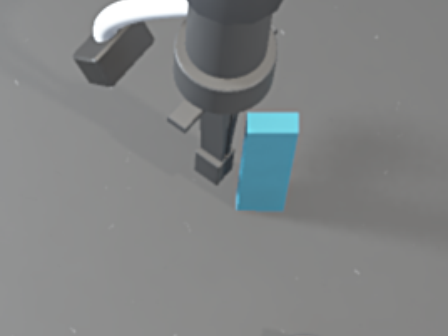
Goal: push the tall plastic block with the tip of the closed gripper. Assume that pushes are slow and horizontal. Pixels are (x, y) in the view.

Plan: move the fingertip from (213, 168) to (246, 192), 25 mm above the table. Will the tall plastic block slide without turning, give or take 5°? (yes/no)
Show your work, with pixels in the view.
In the view, it goes mostly right.
The center of mass is at (266, 164). Projected to the push's height, it's at (262, 183).
The push's line passes below the center of mass.
Pushing right, below the center of mass, turns it counterclockwise.
Answer: no
